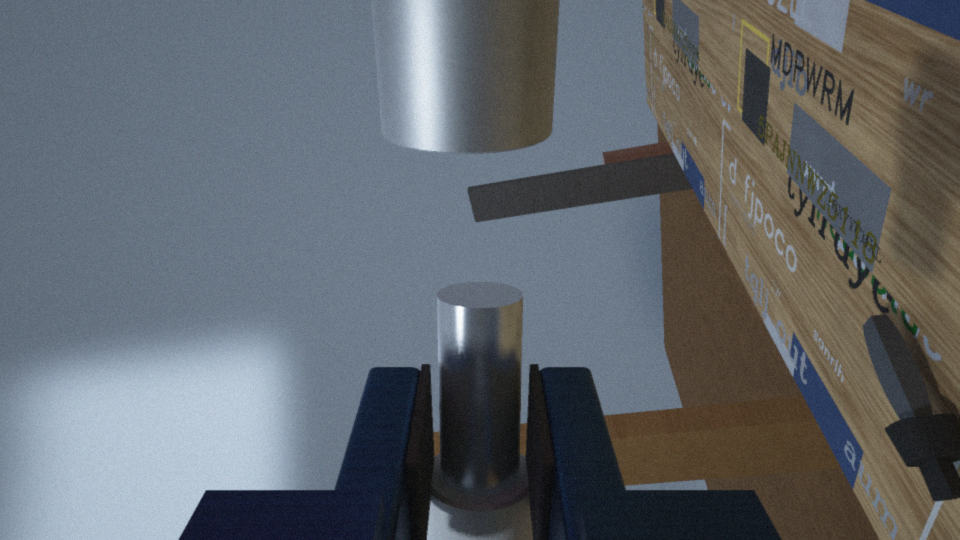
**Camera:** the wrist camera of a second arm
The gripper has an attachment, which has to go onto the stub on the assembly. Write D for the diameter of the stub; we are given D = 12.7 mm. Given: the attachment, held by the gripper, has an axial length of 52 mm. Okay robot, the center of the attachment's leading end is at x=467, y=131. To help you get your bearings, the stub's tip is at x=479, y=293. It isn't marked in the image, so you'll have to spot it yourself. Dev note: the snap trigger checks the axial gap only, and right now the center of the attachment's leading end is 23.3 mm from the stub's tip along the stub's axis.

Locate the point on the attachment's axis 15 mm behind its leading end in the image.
x=465, y=10
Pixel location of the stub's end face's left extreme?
x=436, y=294
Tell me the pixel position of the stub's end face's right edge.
x=523, y=293
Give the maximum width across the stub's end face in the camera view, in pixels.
86 px
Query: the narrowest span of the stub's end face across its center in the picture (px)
26 px
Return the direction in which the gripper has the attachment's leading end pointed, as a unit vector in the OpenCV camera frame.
[0.00, 0.89, 0.46]
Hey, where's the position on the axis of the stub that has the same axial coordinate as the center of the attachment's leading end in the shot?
x=479, y=131
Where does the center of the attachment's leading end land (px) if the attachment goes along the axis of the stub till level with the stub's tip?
x=468, y=293
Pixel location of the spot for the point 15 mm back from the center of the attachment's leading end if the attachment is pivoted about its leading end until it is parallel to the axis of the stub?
x=466, y=12
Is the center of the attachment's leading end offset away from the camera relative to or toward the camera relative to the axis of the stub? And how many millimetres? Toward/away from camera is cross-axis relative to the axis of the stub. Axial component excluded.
away, 0.1 mm
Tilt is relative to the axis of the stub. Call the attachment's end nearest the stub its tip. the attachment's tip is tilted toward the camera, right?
no
